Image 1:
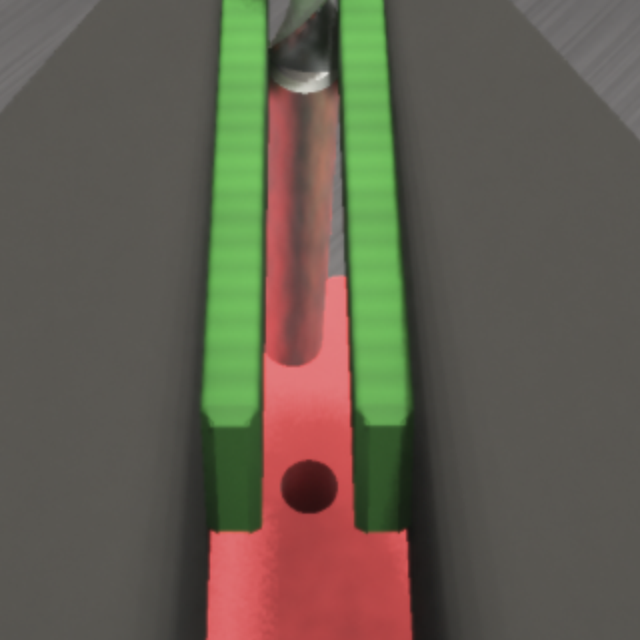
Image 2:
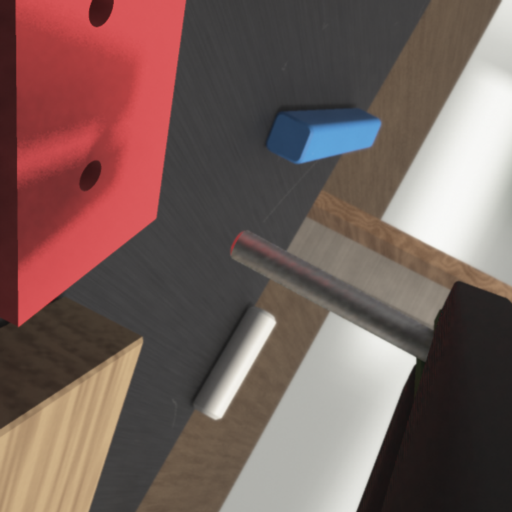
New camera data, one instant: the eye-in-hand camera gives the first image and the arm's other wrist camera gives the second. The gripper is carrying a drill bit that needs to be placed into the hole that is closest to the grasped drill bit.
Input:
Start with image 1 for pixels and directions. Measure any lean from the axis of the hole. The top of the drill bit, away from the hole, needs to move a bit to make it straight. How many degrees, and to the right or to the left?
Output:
1.9° to the left

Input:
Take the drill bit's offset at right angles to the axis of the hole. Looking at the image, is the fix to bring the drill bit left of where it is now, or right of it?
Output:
The fix is to bring it right.

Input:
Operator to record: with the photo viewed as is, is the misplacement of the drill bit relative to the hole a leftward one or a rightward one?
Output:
Leftward

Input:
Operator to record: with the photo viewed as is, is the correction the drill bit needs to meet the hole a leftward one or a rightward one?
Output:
Rightward
